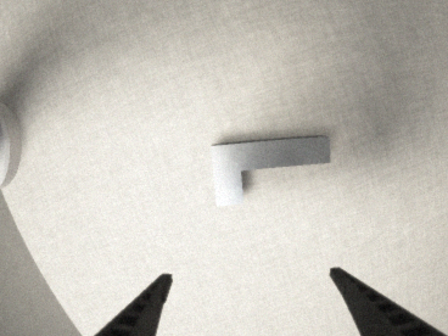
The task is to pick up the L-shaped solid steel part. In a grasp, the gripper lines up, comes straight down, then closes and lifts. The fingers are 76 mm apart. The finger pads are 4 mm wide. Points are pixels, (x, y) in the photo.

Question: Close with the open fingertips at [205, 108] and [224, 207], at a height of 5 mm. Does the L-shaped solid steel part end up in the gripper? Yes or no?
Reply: No
